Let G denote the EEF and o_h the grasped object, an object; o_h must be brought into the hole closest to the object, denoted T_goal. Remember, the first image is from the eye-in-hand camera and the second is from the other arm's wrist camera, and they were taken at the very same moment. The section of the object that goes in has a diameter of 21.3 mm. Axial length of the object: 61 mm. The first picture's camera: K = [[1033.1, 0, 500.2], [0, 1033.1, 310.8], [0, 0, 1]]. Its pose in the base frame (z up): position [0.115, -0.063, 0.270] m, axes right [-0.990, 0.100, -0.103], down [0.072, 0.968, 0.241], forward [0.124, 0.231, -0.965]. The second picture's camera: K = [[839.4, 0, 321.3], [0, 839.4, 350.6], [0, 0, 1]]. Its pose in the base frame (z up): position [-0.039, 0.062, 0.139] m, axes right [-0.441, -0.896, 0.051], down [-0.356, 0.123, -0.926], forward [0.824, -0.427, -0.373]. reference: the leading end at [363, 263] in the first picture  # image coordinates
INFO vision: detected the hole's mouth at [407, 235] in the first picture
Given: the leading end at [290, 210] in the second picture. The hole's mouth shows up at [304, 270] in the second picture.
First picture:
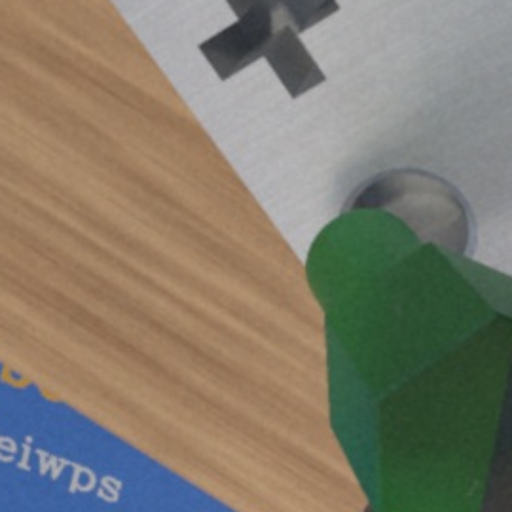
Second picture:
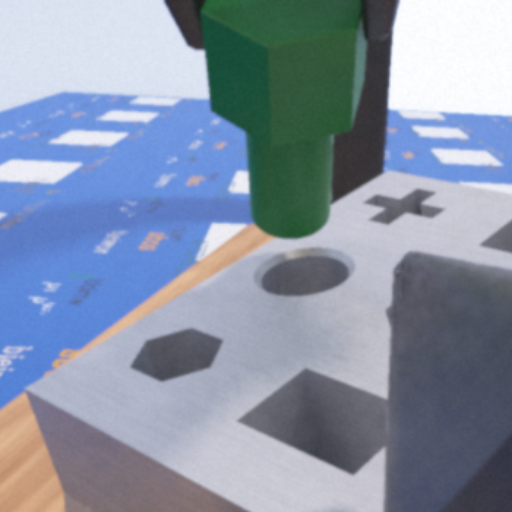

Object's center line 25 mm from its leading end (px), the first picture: [406, 322]
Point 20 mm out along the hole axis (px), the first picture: [401, 278]
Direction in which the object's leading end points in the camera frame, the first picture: [-0.39, -0.42, 0.82]
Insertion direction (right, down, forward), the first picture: [-0.02, -0.45, 0.89]
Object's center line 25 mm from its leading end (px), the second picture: [289, 134]
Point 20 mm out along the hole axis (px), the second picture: [294, 201]
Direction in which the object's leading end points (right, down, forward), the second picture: [-0.02, 0.59, 0.80]
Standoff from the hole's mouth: 15 mm
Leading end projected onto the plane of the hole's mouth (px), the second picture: [297, 259]
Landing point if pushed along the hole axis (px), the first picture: [370, 232]
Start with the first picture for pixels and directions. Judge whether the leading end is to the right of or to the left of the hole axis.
Left
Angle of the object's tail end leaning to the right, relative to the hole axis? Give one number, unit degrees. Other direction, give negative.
21
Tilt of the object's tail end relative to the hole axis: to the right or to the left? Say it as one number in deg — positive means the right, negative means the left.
21
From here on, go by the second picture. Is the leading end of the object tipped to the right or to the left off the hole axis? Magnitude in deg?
Left, 6 deg
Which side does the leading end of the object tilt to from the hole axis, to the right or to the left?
Left
